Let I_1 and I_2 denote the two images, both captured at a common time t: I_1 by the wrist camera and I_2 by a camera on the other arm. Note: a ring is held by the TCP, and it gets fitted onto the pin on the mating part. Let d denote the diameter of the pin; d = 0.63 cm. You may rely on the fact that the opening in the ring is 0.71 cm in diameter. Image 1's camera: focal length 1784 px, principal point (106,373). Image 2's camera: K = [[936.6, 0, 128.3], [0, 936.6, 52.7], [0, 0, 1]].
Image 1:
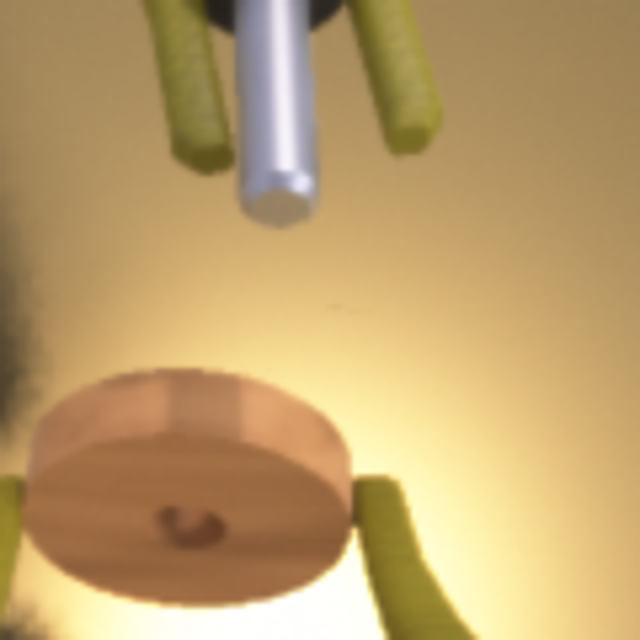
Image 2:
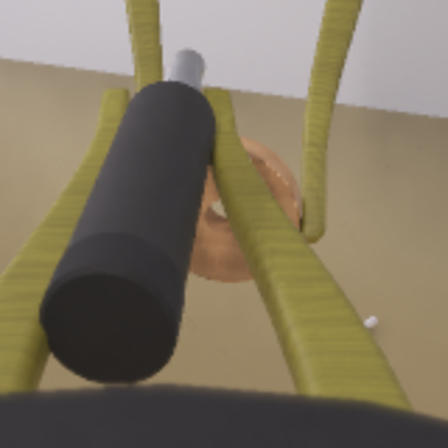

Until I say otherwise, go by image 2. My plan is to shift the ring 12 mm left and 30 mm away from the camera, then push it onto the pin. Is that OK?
No. That move goes the wrong way. Swing the ring's tail end 3 degrees left, pivoting on its leading end. Shift the ring 12 mm left and 30 mm towards the camera. Then push it straight on.
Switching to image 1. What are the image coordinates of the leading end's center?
(190,463)
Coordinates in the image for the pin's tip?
(280,208)
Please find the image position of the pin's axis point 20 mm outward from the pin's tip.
(289,419)
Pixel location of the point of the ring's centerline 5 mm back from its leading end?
(187,510)
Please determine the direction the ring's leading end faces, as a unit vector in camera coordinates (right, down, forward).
[0.08, -0.80, 0.60]
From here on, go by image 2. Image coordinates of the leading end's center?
(223,217)
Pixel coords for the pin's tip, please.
(188,63)
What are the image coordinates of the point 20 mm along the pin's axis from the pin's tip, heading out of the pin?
(198,30)
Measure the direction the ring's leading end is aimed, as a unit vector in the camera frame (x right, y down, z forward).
[-0.22, 0.30, -0.93]
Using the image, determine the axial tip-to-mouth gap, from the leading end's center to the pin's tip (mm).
1
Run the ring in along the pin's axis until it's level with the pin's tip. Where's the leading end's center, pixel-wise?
(222,220)
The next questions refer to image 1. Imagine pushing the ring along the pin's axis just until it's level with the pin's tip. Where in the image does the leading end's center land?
(190,452)
